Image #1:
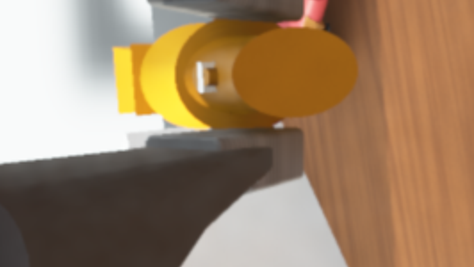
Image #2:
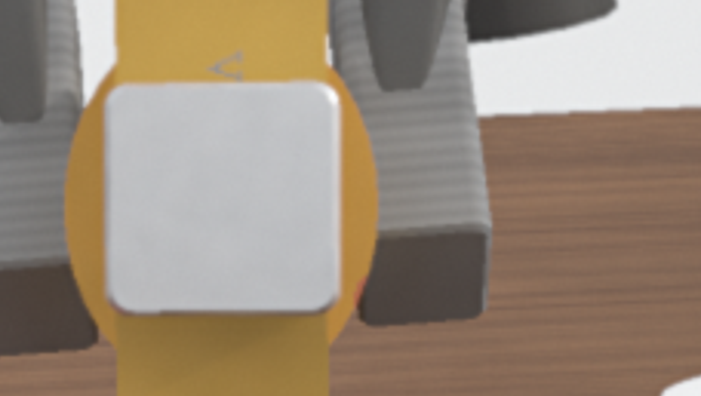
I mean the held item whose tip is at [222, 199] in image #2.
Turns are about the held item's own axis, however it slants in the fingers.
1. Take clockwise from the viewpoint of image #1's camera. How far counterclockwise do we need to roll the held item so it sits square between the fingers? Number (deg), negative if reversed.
-4
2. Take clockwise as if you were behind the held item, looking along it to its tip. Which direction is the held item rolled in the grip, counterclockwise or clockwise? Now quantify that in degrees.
4 deg counterclockwise
